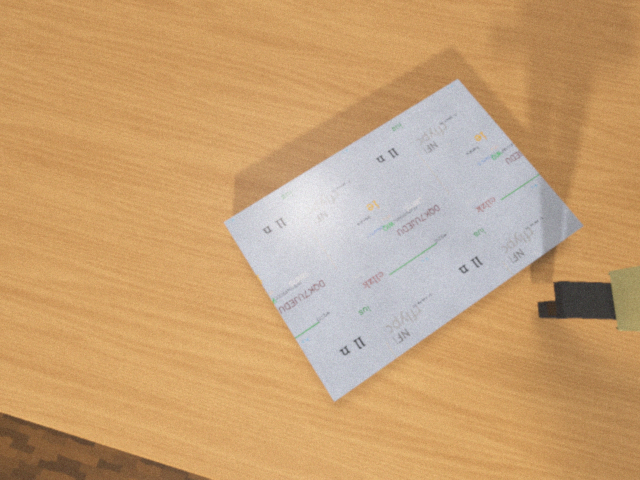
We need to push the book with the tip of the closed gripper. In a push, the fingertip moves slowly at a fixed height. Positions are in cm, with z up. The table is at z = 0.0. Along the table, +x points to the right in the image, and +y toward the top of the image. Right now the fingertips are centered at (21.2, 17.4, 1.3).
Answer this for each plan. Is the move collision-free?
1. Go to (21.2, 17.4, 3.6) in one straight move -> Yes
